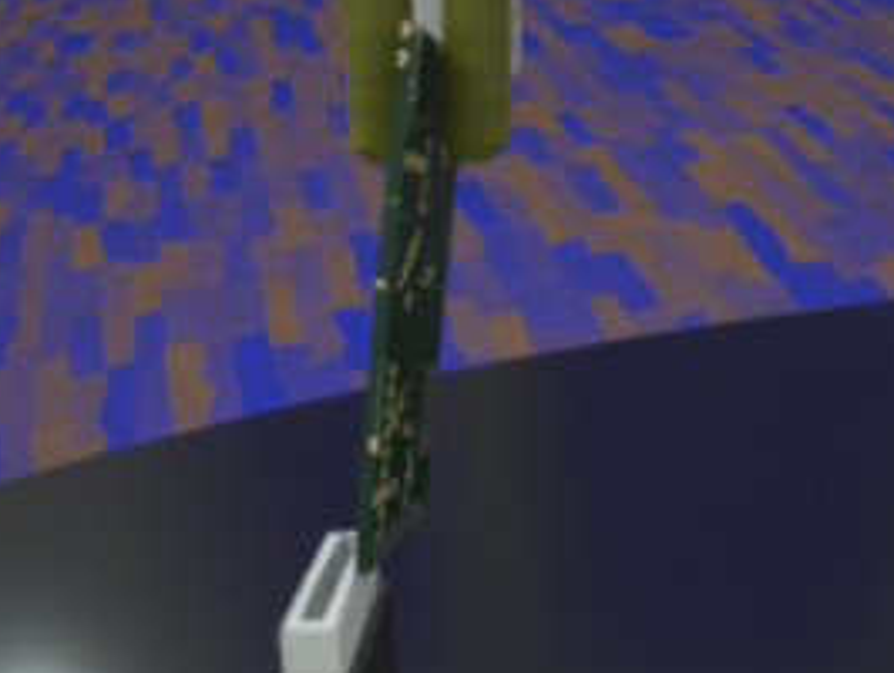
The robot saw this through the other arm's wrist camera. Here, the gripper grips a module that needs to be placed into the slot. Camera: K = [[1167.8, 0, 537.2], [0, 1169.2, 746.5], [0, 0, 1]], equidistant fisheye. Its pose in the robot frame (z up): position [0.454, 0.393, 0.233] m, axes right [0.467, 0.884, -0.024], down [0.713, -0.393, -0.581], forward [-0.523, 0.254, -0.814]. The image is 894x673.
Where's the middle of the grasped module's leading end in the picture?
(392, 546)

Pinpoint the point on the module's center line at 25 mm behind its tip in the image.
(410, 326)

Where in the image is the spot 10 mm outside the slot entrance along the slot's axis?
(326, 487)

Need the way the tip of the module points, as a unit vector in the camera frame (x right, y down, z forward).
[-0.11, 0.91, 0.41]

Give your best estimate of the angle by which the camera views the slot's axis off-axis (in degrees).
70°

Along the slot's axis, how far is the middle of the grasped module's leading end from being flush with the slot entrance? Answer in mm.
1 mm

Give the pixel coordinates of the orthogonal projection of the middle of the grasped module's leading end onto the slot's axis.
(331, 562)

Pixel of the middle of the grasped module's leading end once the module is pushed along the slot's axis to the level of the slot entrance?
(392, 557)

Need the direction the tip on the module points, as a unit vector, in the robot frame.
[0.38, -0.35, -0.85]

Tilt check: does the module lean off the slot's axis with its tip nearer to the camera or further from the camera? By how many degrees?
nearer, 4°

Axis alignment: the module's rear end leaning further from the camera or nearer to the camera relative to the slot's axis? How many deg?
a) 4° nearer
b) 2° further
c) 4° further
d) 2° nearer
c

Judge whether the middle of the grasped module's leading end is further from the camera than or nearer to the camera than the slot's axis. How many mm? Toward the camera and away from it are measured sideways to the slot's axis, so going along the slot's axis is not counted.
further, 4 mm

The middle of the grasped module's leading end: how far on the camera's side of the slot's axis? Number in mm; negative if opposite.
-4

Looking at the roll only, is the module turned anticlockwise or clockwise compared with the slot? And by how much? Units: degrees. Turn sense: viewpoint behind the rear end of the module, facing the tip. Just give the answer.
clockwise, 8°

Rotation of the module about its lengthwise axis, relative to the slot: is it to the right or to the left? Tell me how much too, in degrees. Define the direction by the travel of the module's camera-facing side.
left, 8°

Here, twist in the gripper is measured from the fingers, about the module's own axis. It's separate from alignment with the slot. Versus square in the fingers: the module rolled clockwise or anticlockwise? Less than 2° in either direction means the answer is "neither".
clockwise

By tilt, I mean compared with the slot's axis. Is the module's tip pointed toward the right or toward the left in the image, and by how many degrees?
Toward the left, 7°

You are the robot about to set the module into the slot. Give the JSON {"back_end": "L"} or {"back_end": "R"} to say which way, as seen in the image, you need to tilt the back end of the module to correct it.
{"back_end": "L"}
